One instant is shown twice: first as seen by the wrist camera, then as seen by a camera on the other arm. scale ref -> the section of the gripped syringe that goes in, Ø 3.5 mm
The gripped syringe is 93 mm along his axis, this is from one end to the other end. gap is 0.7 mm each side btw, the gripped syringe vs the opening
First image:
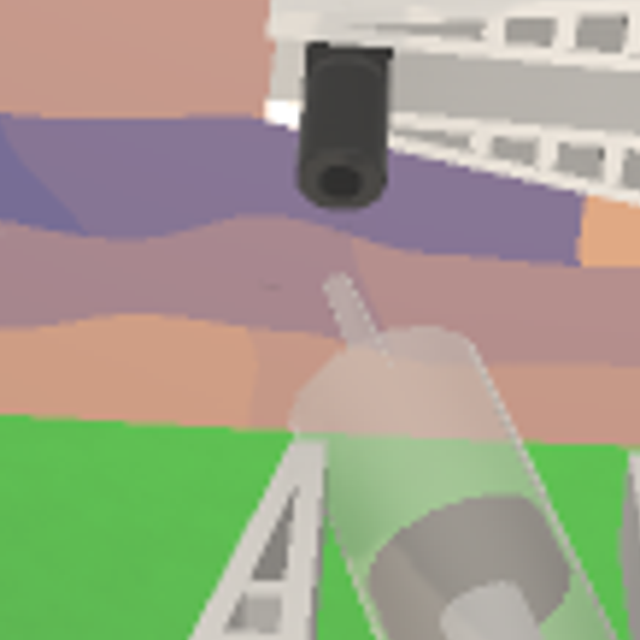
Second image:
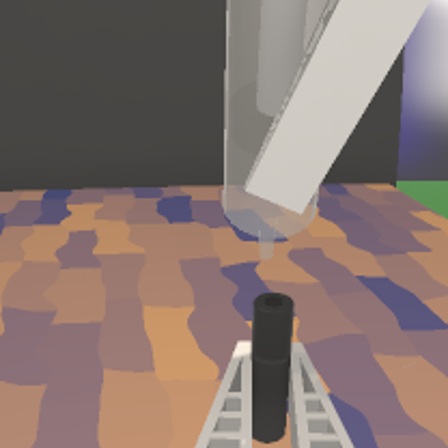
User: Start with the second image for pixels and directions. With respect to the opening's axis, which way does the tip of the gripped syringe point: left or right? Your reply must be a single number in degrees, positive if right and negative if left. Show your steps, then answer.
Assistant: Tip at (265, 255)
50 mm back along its center line: (280, 60)
If it were straight, that would be at (273, 28)
The difference has a component of 8.3 px right
At about 5.31 px/mm, that's 8.3 / 5.31 = 1.6 mm
Its tail end leans asin(1.6 / 50) = 2° that way, so its tip points left
Final answer: -2
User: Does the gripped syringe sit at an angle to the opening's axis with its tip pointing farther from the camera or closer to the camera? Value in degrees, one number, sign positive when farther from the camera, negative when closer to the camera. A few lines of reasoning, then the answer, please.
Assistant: If it were straight, the gripped syringe would be seen about 65° from end-on
It's seen about 44° from end-on
Its tail end leans 65 - 44 = 21° closer to the camera, so its tip points farther from the camera
Final answer: 21
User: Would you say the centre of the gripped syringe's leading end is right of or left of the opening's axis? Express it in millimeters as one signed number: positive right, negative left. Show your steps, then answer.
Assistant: Tip at (265, 255), opening at (273, 301)
Gap along the axis ≈ 11.8 mm
Pushed straight in, it lands at (263, 301)
Its miss has a component of 10.0 px left
Scale that way ≈ 4.35 px/mm
Offset = 10.0 / 4.35 = 2.3 mm
Final answer: -2.3
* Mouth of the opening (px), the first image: (340, 182)
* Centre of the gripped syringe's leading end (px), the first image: (336, 283)
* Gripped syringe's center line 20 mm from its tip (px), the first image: (403, 434)
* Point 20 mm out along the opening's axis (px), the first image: (331, 331)
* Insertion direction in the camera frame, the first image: [0.05, -0.71, 0.70]
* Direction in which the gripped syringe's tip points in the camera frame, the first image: [-0.31, -0.67, 0.67]
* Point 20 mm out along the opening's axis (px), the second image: (277, 221)
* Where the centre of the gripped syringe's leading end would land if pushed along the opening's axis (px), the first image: (342, 198)
